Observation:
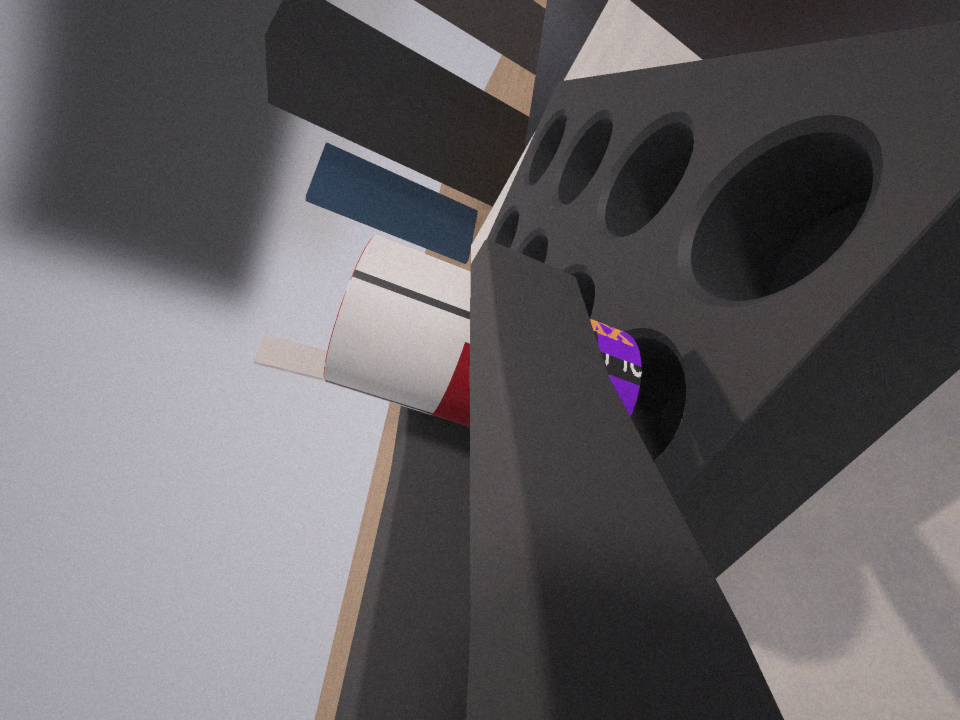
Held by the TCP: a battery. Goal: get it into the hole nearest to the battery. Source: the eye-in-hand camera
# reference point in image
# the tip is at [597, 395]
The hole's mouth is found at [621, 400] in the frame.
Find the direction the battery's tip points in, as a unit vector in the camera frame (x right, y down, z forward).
[0.93, 0.32, 0.20]
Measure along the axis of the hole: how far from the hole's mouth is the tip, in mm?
6 mm
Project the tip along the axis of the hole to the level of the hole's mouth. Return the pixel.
[617, 401]
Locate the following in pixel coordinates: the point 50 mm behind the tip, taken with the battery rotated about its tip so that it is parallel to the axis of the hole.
[401, 334]
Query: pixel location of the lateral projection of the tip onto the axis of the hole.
[601, 394]
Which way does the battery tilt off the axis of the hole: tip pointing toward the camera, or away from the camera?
toward
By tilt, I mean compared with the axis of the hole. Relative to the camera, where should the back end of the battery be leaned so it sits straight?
Toward the camera
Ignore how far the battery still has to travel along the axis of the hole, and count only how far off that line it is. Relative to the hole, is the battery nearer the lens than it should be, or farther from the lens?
Farther
